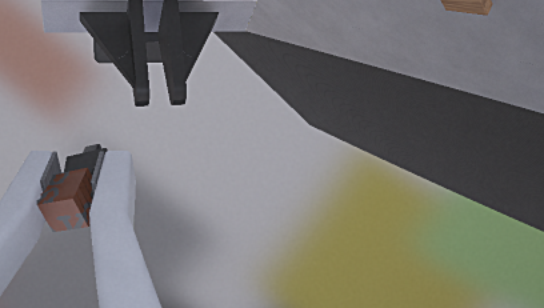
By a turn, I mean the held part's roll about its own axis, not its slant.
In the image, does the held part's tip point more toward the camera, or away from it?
away
